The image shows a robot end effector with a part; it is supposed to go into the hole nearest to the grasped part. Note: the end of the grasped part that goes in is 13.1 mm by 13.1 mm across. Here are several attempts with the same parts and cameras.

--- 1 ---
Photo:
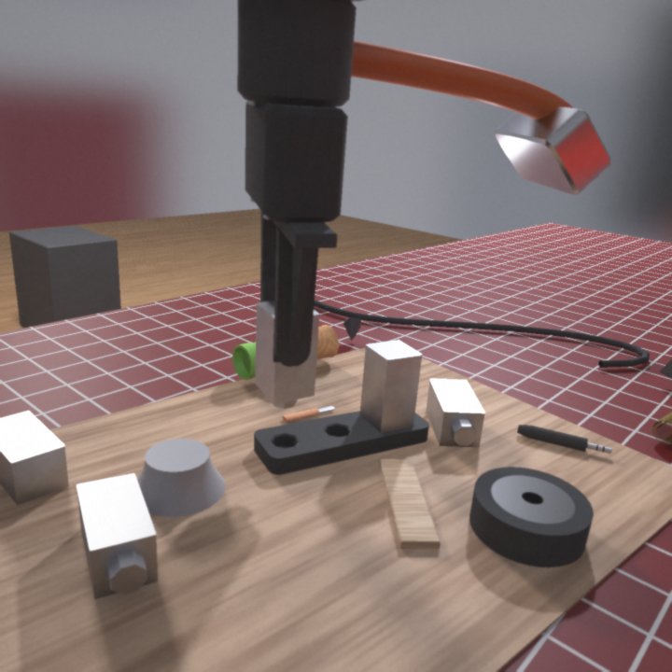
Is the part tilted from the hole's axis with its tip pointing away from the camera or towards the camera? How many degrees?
Away, 3.6°

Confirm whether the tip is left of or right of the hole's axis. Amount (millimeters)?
Left, 1.4 mm

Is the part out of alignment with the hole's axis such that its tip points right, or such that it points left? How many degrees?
Left, 0.2°
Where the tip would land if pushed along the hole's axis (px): [282, 444]
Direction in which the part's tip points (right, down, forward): [-0.07, 0.91, 0.40]

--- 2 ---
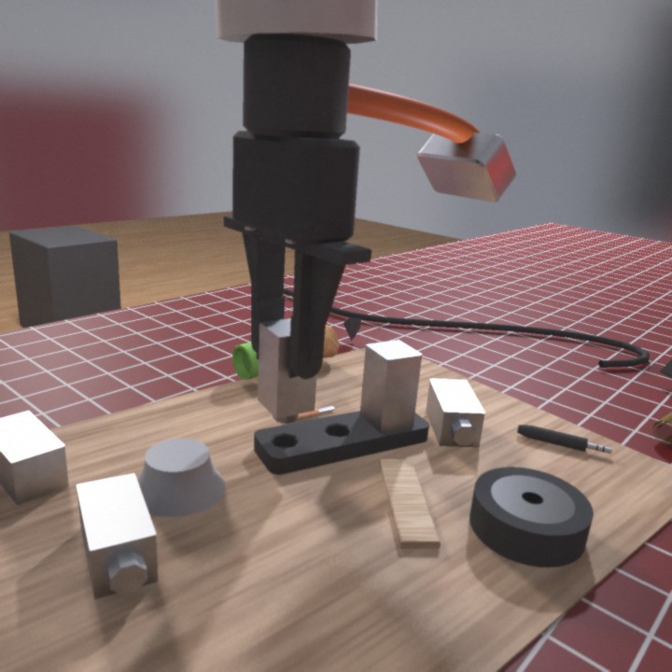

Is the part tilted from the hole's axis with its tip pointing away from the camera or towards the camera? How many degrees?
0.0°

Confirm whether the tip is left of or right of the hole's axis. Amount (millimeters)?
Left, 0.2 mm

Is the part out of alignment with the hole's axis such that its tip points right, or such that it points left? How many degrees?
0.0°
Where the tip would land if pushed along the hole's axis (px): [284, 435]
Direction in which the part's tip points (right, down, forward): [-0.06, 0.94, 0.34]

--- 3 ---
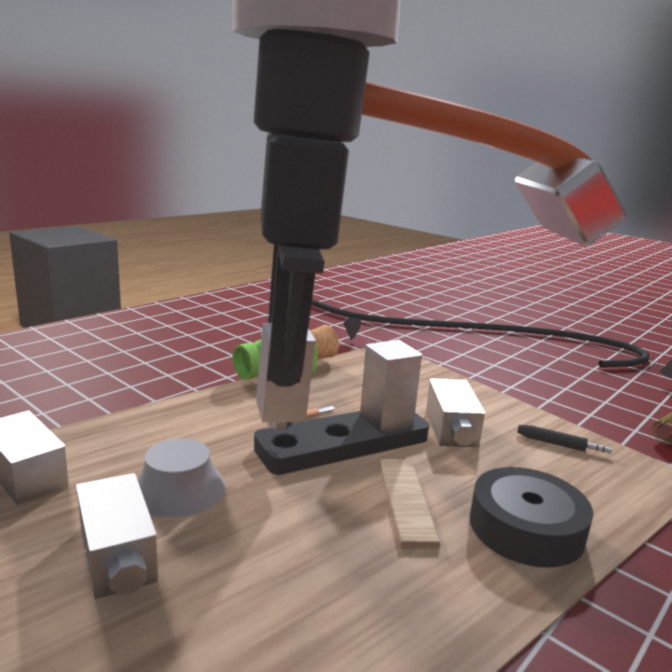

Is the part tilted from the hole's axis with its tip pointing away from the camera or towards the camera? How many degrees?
Away, 0.6°

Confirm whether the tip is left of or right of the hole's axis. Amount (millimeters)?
Left, 3.5 mm

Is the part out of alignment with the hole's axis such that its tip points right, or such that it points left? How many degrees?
Left, 3.4°
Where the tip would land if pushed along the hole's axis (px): [278, 442]
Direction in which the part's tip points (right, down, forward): [-0.12, 0.93, 0.35]

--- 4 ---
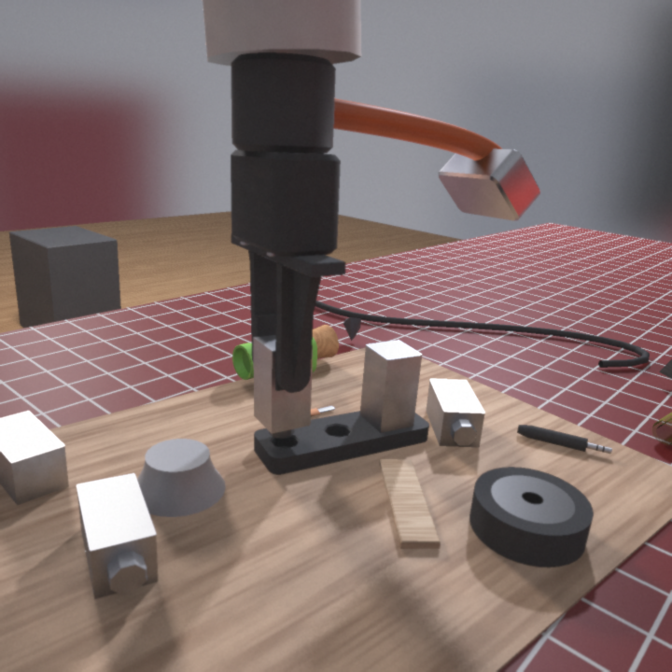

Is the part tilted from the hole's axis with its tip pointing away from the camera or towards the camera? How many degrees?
Towards, 2.9°

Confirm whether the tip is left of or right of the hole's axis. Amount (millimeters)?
Left, 2.0 mm

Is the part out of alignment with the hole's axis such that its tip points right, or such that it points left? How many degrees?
Right, 1.3°
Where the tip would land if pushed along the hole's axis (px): [281, 438]
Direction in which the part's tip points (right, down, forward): [-0.04, 0.95, 0.30]

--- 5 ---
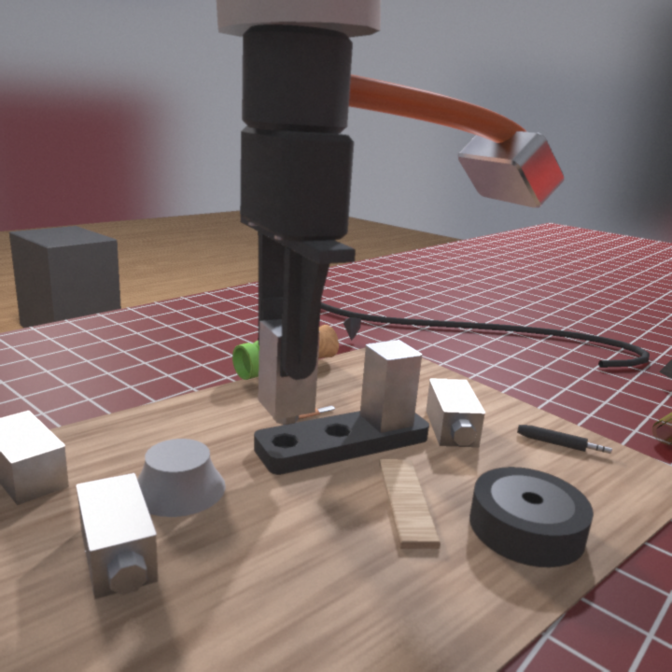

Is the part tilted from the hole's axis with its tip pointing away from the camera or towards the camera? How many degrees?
0.0°

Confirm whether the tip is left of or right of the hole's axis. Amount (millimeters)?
0.0 mm

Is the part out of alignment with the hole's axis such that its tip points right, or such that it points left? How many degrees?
0.0°
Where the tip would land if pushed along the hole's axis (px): [284, 440]
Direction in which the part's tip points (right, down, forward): [-0.06, 0.94, 0.34]

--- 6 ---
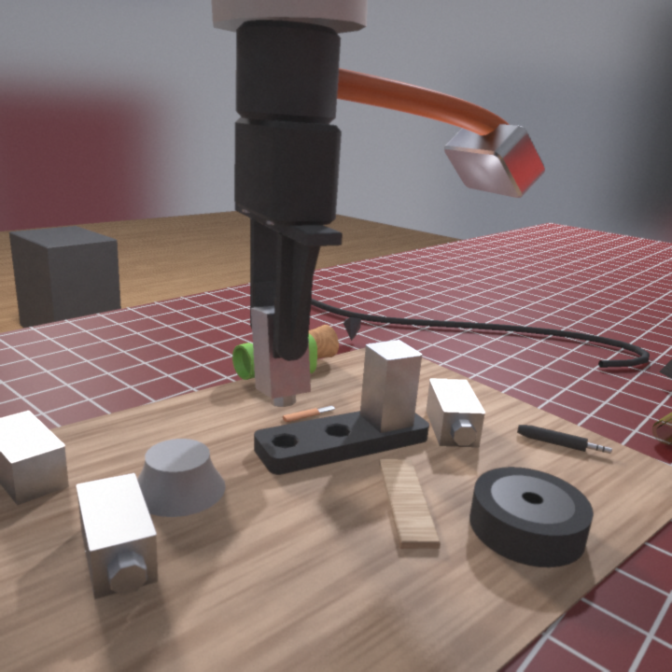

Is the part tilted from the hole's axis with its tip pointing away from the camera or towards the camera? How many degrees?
Towards, 9.1°

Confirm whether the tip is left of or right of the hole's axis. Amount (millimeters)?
Left, 1.6 mm

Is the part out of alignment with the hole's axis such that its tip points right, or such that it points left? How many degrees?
Right, 4.8°
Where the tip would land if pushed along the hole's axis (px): [282, 430]
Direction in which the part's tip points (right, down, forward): [0.03, 0.98, 0.20]

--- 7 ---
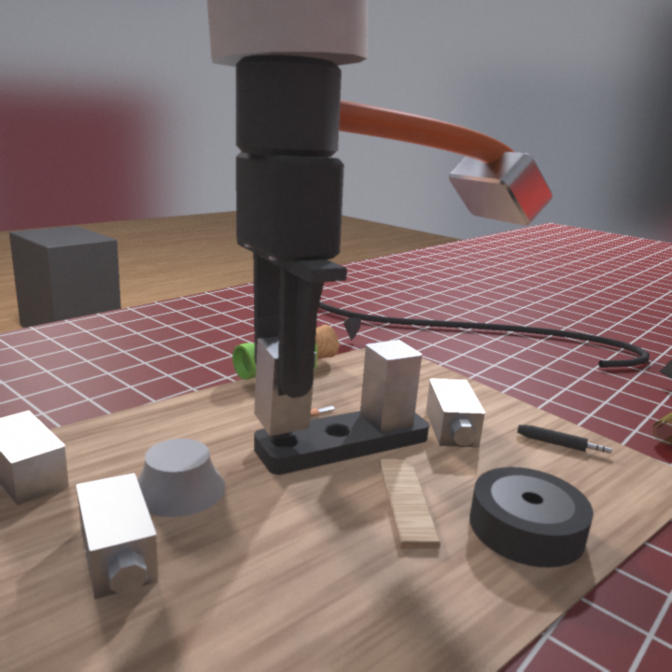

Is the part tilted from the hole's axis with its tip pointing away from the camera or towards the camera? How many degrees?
Away, 3.9°

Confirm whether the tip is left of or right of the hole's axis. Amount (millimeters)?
Left, 2.6 mm

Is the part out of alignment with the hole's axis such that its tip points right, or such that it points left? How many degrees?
Left, 1.6°
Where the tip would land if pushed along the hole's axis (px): [280, 435]
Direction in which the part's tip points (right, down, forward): [-0.10, 0.91, 0.40]

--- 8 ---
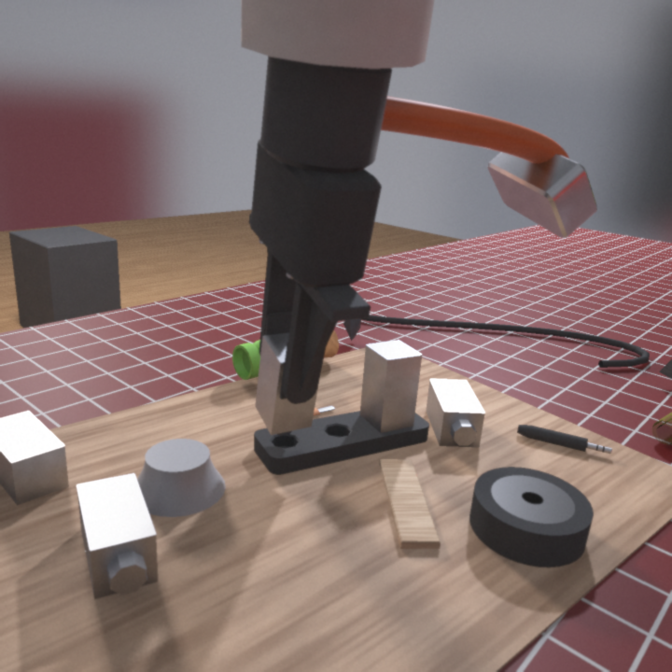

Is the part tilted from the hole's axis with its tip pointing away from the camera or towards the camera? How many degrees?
Away, 12.0°

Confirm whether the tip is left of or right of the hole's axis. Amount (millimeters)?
Left, 2.2 mm

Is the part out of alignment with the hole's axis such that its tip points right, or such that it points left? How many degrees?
Left, 4.6°
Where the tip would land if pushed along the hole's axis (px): [280, 440]
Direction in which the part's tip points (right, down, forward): [-0.16, 0.84, 0.52]
